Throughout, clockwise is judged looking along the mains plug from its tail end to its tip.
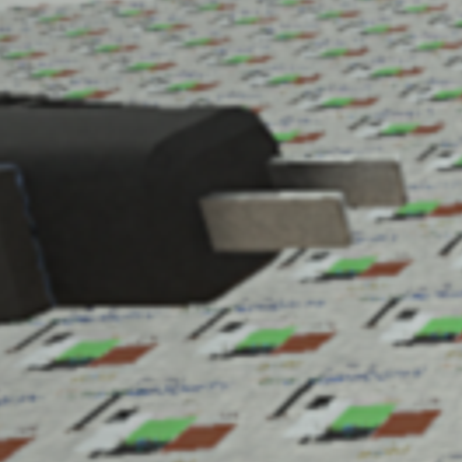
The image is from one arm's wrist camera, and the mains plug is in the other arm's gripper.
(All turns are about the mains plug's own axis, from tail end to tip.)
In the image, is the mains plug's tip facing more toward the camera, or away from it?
Toward
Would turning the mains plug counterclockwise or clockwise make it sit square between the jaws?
Counterclockwise
